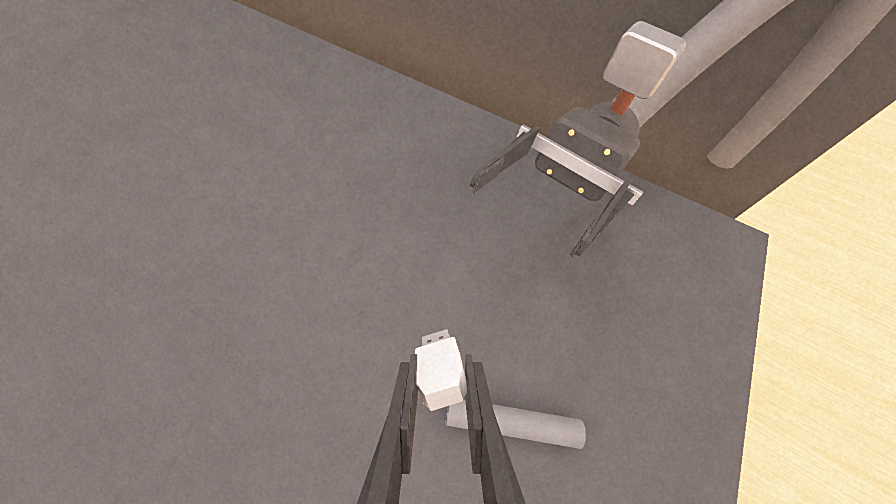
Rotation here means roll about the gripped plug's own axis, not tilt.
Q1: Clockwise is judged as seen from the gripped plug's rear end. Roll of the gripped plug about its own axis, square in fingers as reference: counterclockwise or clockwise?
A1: counterclockwise
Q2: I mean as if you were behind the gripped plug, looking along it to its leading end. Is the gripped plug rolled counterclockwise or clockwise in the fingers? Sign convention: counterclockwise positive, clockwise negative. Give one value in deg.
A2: +16
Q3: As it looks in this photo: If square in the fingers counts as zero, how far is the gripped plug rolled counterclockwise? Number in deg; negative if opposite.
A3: +16
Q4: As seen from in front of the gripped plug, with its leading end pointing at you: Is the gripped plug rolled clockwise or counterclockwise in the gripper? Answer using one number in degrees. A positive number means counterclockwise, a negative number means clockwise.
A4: -16
